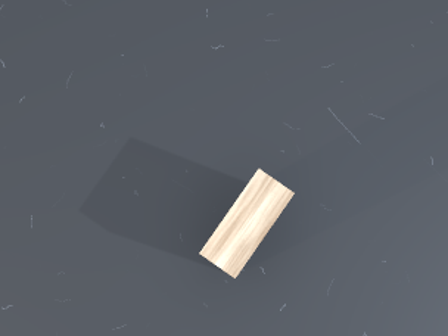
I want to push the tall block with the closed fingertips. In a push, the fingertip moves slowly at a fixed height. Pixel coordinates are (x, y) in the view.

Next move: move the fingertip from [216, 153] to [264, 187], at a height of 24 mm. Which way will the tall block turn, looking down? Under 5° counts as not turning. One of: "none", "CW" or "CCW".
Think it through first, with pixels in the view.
In the view, it goes mostly right.
The center of mass is at [245, 227].
The push's line passes above the center of mass.
Pushing right, above the center of mass, turns it clockwise.
Answer: CW
